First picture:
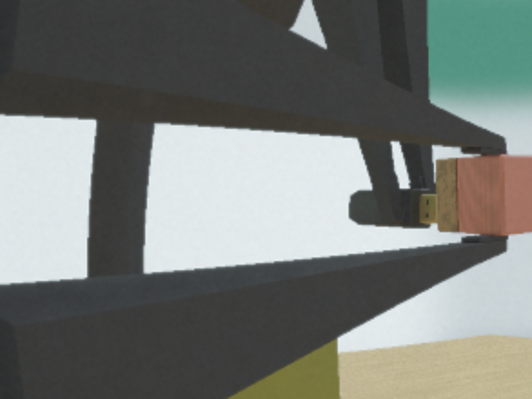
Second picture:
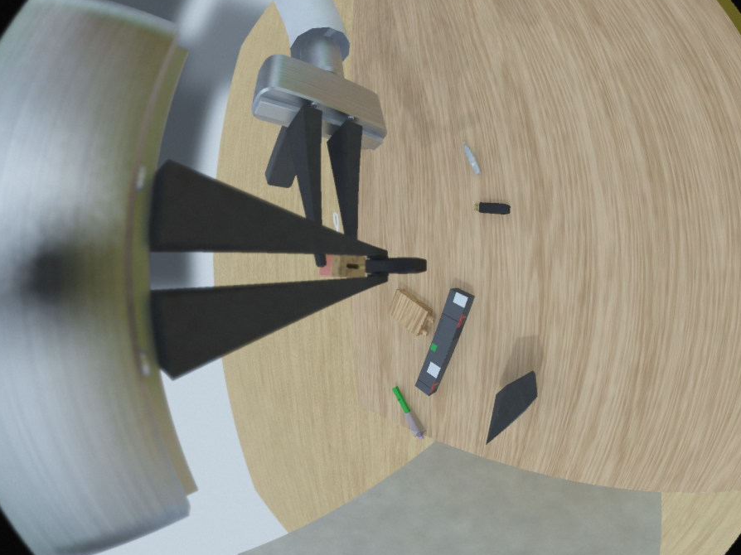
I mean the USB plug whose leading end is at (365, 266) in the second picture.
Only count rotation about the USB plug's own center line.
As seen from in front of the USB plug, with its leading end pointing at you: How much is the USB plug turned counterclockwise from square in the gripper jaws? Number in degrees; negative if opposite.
1
